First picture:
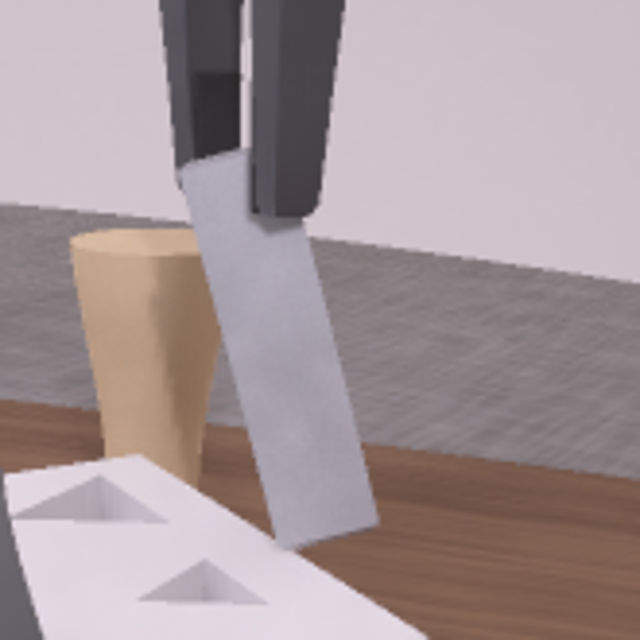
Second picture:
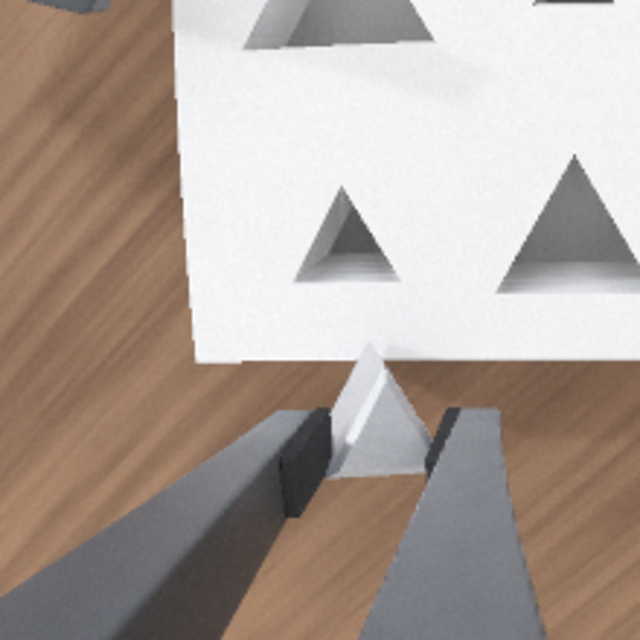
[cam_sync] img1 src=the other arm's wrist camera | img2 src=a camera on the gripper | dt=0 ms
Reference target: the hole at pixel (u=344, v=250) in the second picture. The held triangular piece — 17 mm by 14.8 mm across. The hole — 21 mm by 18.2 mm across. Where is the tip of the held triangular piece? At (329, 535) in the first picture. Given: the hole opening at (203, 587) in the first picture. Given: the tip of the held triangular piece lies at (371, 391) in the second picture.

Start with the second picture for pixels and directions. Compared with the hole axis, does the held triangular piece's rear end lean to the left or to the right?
Right
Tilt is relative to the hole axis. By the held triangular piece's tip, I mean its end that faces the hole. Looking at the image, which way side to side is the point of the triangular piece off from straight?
Left
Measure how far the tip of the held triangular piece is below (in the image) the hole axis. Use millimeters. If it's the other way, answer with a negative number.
26.1
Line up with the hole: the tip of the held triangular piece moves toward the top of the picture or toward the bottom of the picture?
Up
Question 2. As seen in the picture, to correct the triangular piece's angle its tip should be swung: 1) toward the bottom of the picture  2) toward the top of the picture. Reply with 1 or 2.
2
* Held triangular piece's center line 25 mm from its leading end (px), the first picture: (292, 391)
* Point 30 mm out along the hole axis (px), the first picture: (207, 403)
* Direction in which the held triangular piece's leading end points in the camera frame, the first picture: [0.27, 0.94, 0.21]
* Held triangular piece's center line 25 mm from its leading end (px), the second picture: (376, 406)
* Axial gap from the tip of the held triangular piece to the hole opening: 3.0 mm
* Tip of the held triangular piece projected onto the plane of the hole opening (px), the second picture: (374, 387)
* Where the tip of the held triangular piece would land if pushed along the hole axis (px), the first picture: (328, 551)
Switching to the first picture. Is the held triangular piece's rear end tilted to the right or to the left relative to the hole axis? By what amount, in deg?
Left, 16.2 degrees
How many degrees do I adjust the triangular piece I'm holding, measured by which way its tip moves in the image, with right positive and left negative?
-16.2°
